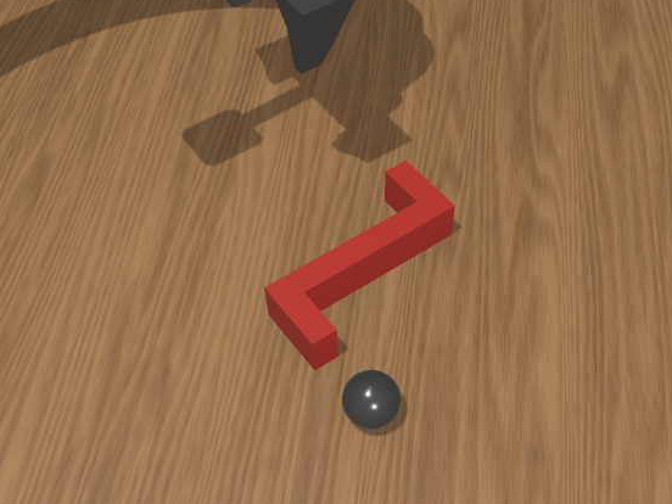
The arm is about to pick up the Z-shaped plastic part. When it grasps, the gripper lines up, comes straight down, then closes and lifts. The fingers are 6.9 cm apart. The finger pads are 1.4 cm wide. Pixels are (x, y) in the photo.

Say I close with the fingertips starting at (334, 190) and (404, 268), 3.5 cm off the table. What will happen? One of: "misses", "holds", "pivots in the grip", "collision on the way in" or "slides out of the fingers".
misses
